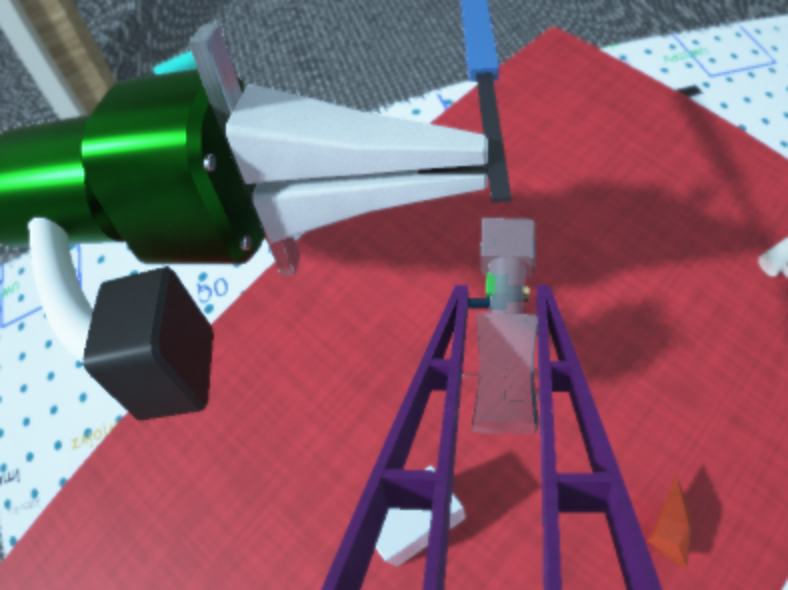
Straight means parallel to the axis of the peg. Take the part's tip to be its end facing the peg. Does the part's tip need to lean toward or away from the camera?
It needs to lean away from the camera.

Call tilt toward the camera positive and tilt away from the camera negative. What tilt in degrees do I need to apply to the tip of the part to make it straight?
-7.3°

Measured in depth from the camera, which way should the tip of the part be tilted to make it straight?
Away from the camera

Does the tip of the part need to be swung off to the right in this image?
No.

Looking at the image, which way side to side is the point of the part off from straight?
Right

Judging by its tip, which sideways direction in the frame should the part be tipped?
Left

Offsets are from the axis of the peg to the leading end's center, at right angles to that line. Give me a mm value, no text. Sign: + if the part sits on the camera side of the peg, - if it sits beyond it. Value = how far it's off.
5.7
